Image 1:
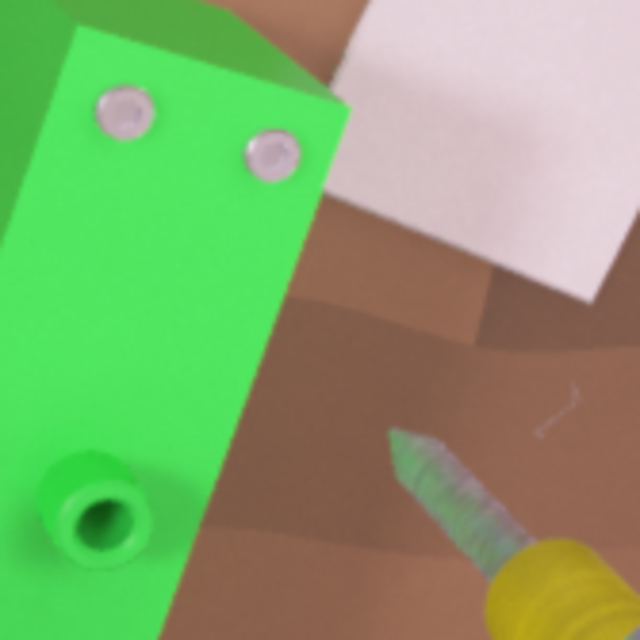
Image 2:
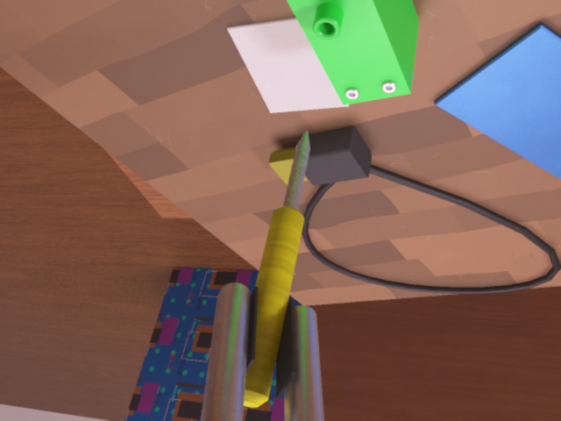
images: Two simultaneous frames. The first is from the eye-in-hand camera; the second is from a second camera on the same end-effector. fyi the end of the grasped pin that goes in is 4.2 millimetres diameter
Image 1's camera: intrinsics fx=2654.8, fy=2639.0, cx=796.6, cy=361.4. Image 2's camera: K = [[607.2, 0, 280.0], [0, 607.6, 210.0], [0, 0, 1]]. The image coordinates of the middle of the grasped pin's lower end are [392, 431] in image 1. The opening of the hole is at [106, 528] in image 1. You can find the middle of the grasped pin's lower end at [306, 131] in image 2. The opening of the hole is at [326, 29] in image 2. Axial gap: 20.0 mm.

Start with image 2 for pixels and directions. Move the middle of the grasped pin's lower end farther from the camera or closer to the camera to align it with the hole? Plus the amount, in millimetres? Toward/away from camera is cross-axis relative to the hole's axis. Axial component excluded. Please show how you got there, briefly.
Image 2: tip at [306, 131], hole at [326, 29]
Image 1: tip at [392, 431], hole at [106, 528]
Let g be the gap along the axis, d the offset away from image 2's camera, and s the offset to the right in image 2
s ≈ 0.9 mm
In image 2 it looks 29.7 mm out along the axis: 0.68 g + 0.74 d = 29.7
In image 1 it looks 21.4 mm across the axis (right is positive): 0.98 d - 0.18 s = 21.4
Solving: g = 19.7 mm, d = 22.0 mm
=> 22.0 mm closer

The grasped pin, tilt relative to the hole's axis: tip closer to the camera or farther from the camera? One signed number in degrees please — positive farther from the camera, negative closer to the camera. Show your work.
If it were straight, the grasped pin would be seen about 52° from end-on
It's seen about 51° from end-on
Its tail end leans 52 - 51 = 1° closer to the camera, so its tip points farther from the camera
=> 1

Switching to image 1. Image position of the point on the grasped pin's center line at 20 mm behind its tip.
[489, 537]

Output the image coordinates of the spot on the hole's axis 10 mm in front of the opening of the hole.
[140, 578]

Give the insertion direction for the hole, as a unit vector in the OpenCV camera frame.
[-0.47, -0.34, 0.81]

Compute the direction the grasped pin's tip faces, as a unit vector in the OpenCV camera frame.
[-0.46, -0.35, 0.82]

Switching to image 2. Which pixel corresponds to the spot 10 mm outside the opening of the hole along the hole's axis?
[320, 54]

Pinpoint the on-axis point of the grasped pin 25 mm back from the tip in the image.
[291, 200]

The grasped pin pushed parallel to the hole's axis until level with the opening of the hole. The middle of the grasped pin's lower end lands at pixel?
[317, 82]

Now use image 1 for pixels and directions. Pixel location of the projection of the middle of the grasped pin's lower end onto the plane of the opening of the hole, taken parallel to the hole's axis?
[308, 342]

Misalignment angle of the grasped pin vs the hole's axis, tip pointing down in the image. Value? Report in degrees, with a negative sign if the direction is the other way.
0
